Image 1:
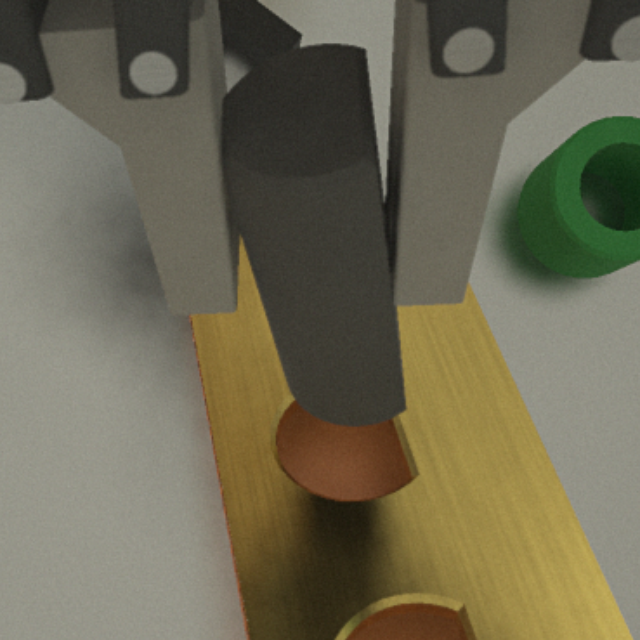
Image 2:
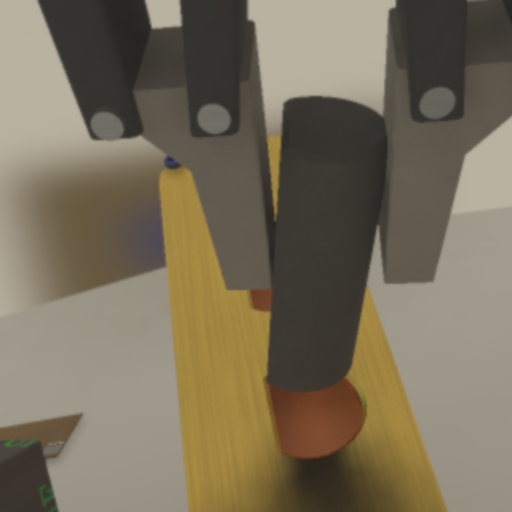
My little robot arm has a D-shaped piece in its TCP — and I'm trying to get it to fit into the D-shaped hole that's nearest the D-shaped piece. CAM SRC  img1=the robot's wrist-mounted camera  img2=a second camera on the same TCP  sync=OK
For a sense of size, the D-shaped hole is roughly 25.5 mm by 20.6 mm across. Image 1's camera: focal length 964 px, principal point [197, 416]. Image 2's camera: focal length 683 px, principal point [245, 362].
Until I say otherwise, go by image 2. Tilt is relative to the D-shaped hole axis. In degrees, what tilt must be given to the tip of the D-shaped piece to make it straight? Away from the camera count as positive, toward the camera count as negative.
+7°
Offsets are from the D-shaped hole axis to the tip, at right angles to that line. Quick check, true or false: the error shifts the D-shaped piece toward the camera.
False
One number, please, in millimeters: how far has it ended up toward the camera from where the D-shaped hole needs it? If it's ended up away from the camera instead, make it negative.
-1 mm
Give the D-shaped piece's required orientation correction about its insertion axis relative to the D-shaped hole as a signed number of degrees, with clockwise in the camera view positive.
-11°
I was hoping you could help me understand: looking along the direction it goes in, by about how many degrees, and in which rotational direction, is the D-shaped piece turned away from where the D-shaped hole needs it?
11° clockwise
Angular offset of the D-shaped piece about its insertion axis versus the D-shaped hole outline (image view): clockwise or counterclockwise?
clockwise
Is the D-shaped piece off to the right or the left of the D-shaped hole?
It's off to the left.
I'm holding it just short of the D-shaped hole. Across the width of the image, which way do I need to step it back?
To the right.
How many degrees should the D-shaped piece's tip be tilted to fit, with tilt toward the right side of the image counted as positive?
8°
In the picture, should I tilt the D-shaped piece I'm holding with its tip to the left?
No
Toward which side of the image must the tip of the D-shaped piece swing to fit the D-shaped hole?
Right
